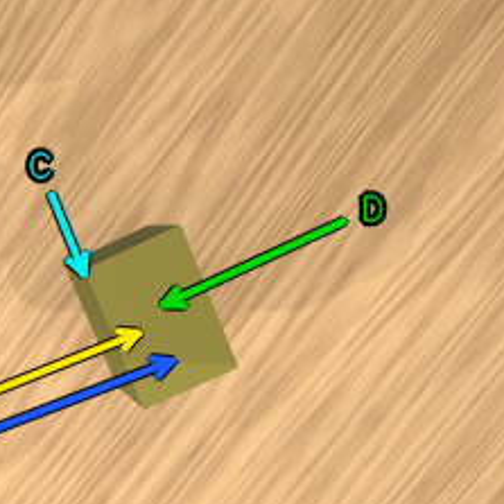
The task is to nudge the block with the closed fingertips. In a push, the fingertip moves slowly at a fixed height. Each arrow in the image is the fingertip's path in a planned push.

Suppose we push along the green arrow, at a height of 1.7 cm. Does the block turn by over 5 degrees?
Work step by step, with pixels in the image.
The push goes from (343, 221) to (164, 304).
In the image, it goes mostly left.
The center of mass is at (146, 313).
The push's line passes through the center of mass.
Pushing left, through the center of mass, slides it with almost no turn.
Answer: No.
